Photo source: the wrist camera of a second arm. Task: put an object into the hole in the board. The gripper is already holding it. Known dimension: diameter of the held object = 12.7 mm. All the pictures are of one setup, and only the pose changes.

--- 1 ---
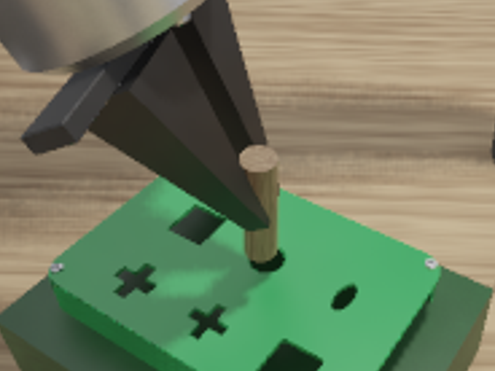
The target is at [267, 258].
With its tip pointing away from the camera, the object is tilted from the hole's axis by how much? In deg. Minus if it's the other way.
5
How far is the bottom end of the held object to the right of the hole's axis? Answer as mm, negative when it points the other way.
-2

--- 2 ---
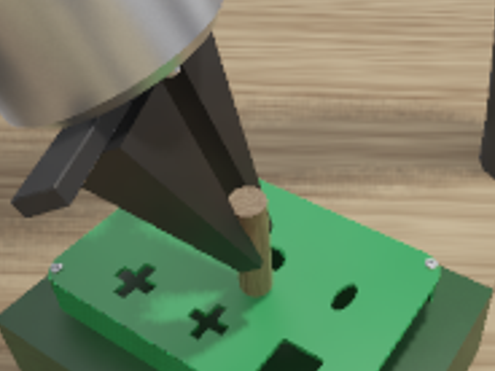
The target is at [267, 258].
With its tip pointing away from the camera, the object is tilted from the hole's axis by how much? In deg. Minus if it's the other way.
7
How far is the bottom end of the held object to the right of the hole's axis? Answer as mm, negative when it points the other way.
-5
